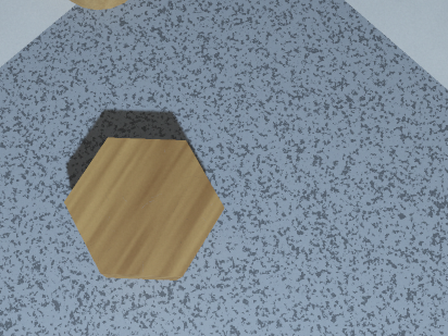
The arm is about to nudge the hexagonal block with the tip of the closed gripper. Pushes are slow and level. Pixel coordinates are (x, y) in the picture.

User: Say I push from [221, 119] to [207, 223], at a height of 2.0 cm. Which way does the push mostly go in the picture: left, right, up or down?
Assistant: down

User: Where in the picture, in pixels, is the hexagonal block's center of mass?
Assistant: [144, 213]

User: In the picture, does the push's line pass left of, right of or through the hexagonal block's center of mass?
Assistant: Right of it

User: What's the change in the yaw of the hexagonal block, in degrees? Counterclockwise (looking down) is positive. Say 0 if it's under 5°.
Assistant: -22
